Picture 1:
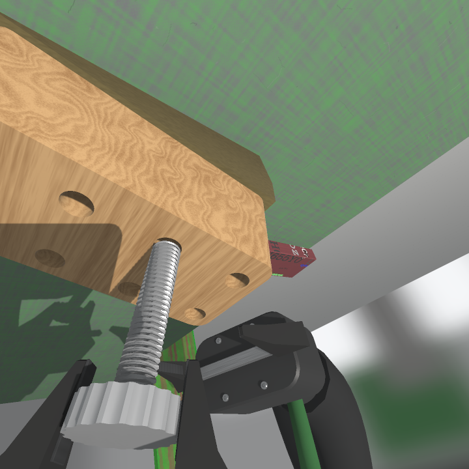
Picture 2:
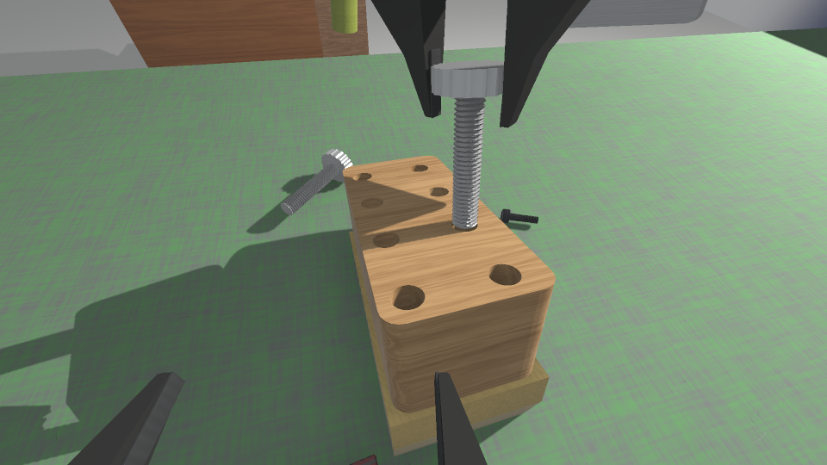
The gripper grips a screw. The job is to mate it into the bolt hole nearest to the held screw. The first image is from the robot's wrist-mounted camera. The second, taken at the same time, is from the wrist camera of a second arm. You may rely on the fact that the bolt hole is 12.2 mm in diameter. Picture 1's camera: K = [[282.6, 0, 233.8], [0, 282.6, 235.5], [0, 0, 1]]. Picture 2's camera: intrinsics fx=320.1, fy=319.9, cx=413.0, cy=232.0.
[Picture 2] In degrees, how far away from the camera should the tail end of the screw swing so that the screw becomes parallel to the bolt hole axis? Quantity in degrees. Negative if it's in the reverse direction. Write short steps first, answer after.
Tip at (464, 222)
50 mm back along its center line: (469, 110)
If it were straight, that would be at (470, 110)
The difference has a component of 0.1 px further from the camera
At about 0.61 px/mm, that's 0.1 / 0.61 = 0.2 mm
Its tail end leans asin(0.2 / 50) = 0° that way
Answer: 0
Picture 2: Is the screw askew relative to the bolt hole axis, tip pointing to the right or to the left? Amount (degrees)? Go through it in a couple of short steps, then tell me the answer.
Tip at (464, 222)
50 mm back along its center line: (469, 110)
If it were straight, that would be at (470, 110)
The difference has a component of 0.5 px to the left
At about 2.66 px/mm, that's 0.5 / 2.66 = 0.2 mm
Its tail end leans asin(0.2 / 50) = 0° that way
Answer: 0°
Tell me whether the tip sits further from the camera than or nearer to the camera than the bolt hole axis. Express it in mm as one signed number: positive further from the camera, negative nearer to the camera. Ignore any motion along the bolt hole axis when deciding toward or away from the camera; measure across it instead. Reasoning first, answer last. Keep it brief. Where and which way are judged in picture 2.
Picture 2: tip at (464, 222), bolt hole at (464, 224)
Picture 1: tip at (166, 249), bolt hole at (167, 247)
Let g be the gap along the axis, d the offset away from picture 2's camera, and s the offset to the right in picture 2
s ≈ 0.0 mm
In picture 2 it looks 1.0 mm out along the axis: 0.85 g + 0.53 d = 1.0
In picture 1 it looks 0.9 mm out along the axis: 0.74 g - 0.48 d - 0.48 s = 0.9
Solving: g = 1.2 mm, d = 0.0 mm
Answer: 0.0
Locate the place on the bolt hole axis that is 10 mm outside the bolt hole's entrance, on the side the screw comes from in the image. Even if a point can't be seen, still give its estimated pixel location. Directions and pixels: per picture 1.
(163, 265)
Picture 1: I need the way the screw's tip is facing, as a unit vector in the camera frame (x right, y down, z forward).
[0.00, -0.69, 0.72]
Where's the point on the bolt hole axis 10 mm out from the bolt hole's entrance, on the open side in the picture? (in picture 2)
(465, 205)
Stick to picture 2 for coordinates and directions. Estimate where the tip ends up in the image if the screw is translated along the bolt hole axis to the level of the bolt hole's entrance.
(464, 224)
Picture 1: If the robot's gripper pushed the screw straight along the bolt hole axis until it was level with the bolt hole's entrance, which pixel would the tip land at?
(167, 247)
